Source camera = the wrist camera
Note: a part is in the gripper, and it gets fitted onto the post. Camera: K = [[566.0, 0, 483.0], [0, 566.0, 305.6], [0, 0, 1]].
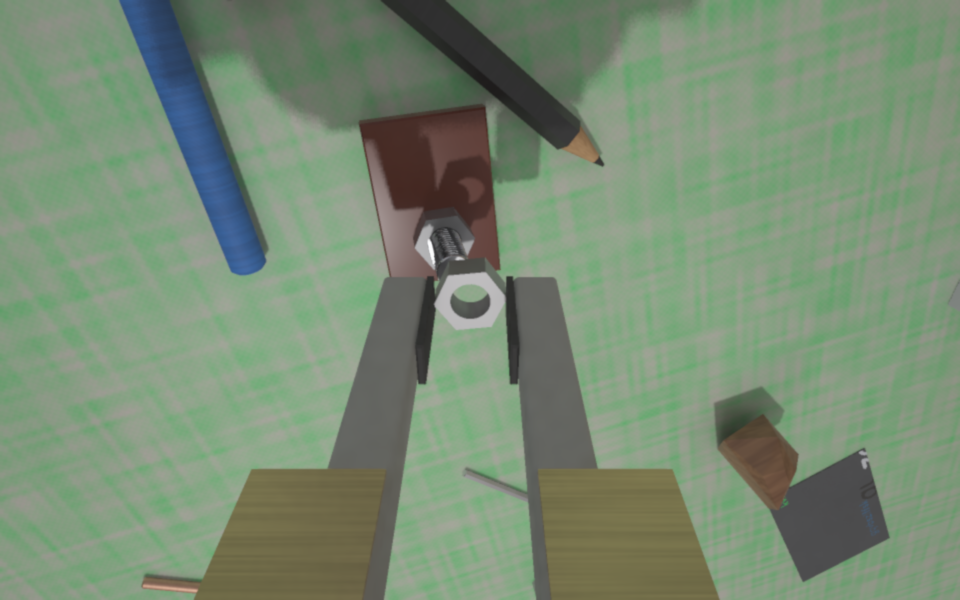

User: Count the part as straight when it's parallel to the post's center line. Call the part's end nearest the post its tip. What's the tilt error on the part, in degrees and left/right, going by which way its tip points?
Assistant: 10° right
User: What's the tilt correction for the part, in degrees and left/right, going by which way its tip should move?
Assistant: 10° left
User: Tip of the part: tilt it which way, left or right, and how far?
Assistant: 10° to the left
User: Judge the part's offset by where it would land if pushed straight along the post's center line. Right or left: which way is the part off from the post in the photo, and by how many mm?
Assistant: Right, 2.9 mm
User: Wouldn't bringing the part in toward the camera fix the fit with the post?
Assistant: Yes
